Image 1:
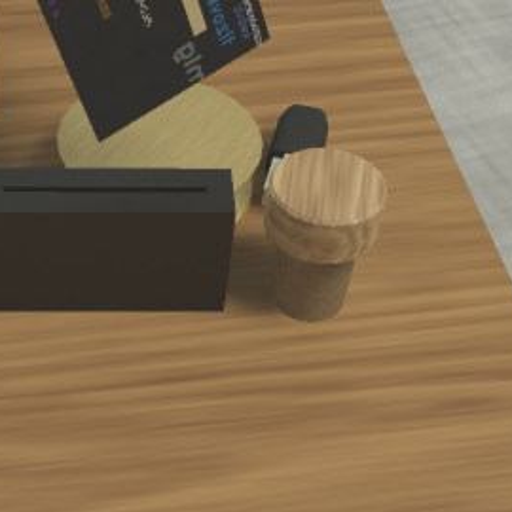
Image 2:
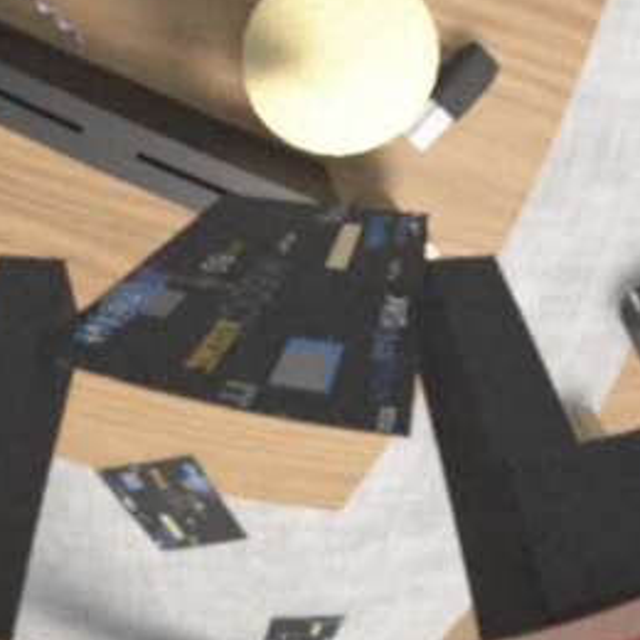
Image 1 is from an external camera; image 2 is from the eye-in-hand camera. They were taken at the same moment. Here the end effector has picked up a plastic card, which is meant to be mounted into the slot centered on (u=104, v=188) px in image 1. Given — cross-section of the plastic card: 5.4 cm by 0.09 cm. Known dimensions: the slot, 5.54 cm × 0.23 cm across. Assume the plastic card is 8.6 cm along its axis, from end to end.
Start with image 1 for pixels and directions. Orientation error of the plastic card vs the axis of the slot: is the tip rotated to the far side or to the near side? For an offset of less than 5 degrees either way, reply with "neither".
neither

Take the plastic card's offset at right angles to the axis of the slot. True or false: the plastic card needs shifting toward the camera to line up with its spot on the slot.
True

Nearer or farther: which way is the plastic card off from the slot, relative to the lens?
Farther

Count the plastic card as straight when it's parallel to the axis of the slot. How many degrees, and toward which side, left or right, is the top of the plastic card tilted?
20 degrees, left

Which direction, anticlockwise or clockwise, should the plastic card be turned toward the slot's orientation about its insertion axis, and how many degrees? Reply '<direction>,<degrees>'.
clockwise,25

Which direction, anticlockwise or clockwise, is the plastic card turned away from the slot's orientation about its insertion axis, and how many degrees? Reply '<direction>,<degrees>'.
anticlockwise,25

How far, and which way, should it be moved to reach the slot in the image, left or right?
20.0 mm left

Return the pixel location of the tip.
(184, 90)

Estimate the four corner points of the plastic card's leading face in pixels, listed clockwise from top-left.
(102, 138), (264, 40), (266, 41), (104, 140)

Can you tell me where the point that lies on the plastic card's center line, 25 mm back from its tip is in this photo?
(157, 15)

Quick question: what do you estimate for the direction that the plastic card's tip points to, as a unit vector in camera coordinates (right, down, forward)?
[0.34, 0.58, 0.74]

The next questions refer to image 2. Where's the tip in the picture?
(324, 205)

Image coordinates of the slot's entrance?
(224, 192)

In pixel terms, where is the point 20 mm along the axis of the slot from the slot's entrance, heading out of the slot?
(223, 225)

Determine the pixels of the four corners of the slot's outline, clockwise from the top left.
(138, 152), (310, 224), (306, 230), (135, 158)

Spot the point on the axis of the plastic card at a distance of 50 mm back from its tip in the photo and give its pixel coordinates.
(273, 287)

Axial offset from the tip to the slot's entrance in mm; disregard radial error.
20.4 mm

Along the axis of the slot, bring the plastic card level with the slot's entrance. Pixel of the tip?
(314, 173)

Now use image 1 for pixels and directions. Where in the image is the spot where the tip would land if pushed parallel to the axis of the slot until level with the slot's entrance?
(179, 150)
